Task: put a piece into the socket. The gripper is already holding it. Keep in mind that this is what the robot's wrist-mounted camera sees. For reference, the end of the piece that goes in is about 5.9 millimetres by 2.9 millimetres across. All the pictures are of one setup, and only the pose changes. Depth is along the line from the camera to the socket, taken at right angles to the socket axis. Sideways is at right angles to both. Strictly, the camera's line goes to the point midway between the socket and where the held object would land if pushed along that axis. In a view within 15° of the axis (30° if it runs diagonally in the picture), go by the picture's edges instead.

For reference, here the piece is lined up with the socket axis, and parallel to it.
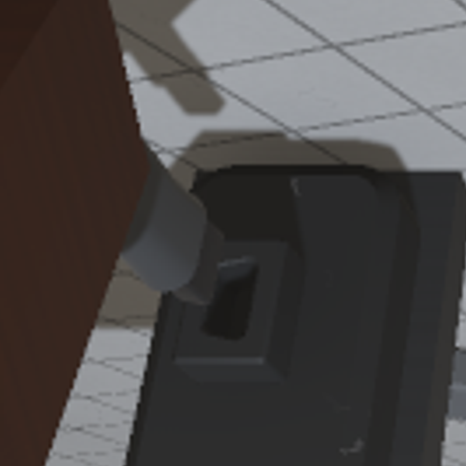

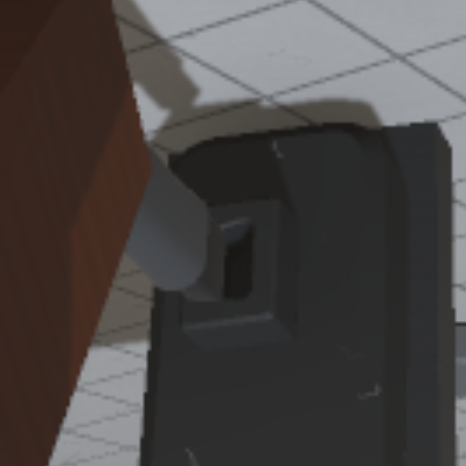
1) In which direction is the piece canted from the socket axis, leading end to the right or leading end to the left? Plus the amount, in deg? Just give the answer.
0 deg

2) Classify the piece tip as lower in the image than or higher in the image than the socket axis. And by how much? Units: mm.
2.4 mm lower

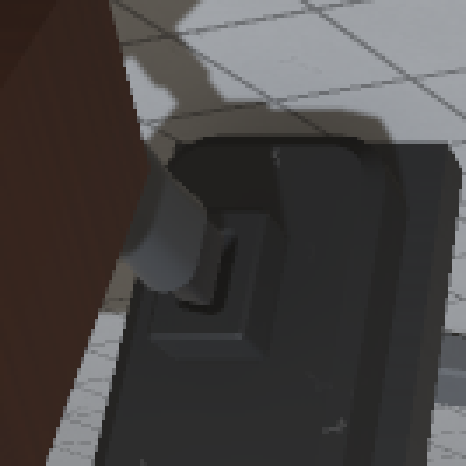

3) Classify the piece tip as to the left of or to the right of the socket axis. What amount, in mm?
0.2 mm left

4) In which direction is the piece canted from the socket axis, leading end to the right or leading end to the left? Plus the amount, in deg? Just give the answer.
0 deg

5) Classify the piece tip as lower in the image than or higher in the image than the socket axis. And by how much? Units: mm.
0.1 mm lower

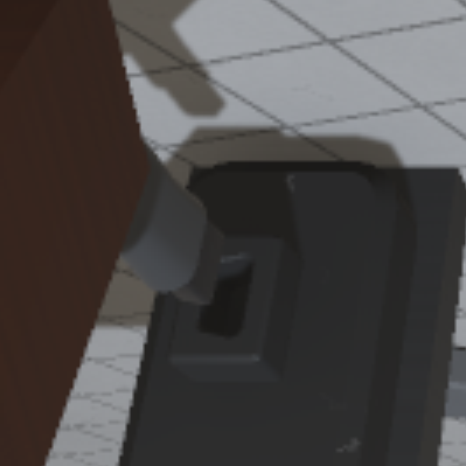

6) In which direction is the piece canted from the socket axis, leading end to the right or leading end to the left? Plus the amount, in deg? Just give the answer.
0 deg

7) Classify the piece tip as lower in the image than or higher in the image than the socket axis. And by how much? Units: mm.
0.1 mm higher

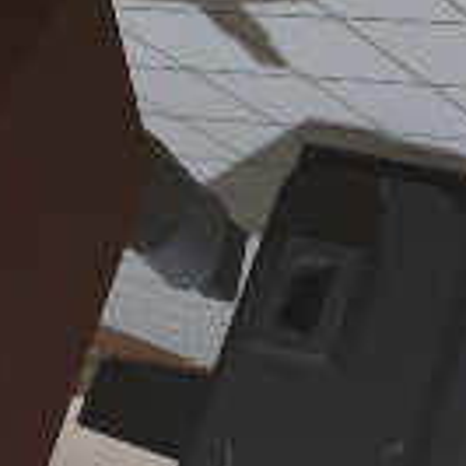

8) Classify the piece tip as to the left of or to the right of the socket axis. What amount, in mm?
0.3 mm left

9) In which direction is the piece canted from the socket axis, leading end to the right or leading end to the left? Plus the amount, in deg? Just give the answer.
2 deg right

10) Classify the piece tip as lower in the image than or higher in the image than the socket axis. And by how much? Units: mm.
2.6 mm lower

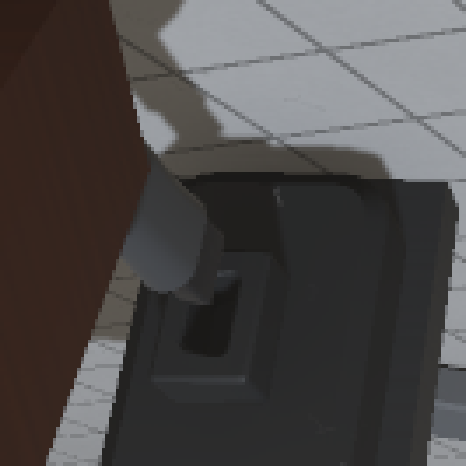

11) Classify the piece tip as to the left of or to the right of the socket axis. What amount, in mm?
1.0 mm left

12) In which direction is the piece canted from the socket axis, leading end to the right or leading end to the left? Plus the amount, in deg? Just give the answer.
2 deg right

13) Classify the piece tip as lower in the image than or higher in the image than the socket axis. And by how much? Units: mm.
3.1 mm higher

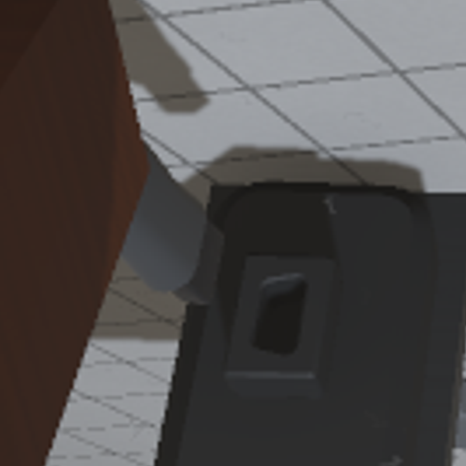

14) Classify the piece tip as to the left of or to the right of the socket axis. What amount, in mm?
3.7 mm left

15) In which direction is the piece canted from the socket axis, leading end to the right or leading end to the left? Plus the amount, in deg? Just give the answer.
7 deg right

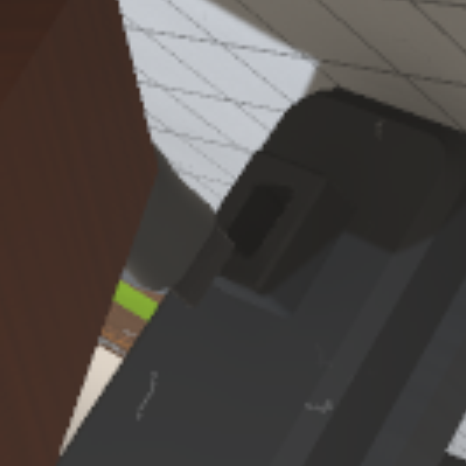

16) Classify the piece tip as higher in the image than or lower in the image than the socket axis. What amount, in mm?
5.8 mm lower
